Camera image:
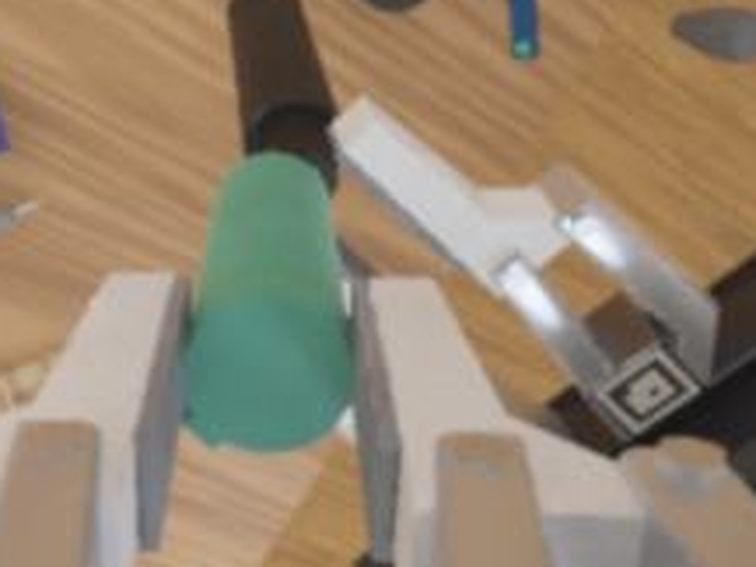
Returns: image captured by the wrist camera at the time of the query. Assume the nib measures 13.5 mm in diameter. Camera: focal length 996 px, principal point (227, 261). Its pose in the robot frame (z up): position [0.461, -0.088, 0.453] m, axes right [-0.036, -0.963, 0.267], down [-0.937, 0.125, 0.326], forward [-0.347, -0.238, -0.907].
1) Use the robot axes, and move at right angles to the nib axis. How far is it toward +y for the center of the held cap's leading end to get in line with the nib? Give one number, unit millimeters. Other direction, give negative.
-6
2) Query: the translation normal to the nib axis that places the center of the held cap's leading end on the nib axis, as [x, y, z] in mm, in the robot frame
[-2.6, -6.2, 1.0]
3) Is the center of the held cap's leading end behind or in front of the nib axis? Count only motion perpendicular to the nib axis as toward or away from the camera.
in front
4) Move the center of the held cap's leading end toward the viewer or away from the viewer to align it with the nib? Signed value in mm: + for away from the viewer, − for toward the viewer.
4
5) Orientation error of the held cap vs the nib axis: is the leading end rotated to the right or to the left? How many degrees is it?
right, 3 deg
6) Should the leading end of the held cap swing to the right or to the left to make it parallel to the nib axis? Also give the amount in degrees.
left, 3 deg
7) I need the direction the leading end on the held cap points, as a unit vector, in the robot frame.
[0.02, -0.31, -0.95]
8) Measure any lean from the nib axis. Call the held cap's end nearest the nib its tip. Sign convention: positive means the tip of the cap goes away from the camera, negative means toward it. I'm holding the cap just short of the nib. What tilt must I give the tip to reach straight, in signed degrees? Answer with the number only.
-9
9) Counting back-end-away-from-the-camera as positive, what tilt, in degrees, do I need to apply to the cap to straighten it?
9 degrees
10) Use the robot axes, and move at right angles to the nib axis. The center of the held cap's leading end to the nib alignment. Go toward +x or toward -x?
-x
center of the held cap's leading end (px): (272, 208)
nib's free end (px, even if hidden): (309, 210)
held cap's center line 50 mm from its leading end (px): (268, 356)
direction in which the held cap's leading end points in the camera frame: [0.05, -0.37, 0.93]
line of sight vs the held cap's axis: 19 deg
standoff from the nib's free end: 4 mm
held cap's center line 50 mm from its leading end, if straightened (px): (304, 413)
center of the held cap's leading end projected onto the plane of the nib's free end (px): (270, 197)
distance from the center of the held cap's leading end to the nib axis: 7 mm
